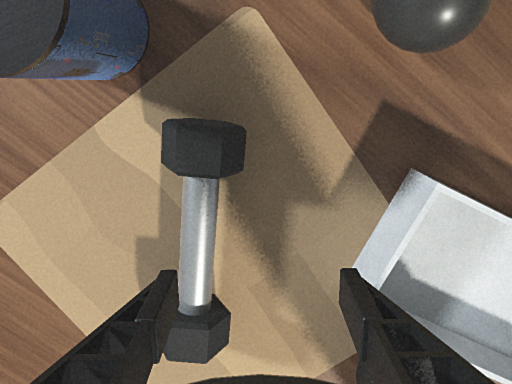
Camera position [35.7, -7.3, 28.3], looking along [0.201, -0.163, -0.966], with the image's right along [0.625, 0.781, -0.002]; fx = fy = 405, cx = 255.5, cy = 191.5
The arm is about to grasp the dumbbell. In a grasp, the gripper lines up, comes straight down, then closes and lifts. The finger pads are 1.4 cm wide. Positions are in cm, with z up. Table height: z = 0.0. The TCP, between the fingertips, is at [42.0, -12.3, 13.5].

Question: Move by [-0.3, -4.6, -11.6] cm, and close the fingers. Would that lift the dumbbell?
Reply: Yes

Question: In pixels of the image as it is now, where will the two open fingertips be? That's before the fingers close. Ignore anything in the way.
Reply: [156, 240] and [249, 239]

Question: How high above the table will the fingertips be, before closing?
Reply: 1.9 cm

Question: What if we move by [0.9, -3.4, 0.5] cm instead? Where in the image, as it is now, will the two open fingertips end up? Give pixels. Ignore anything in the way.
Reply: [130, 356] and [288, 355]

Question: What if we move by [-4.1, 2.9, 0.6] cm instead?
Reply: [159, 169] and [340, 167]

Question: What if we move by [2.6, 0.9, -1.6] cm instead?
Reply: [237, 299] and [380, 298]

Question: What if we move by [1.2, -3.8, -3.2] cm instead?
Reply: [148, 316] and [278, 315]

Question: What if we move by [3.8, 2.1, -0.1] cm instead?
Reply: [275, 323] and [431, 321]

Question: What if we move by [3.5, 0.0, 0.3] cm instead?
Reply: [232, 351] and [389, 349]

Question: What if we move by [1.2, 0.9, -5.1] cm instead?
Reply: [223, 246] and [346, 245]

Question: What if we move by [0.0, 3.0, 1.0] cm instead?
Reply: [233, 256] and [410, 254]
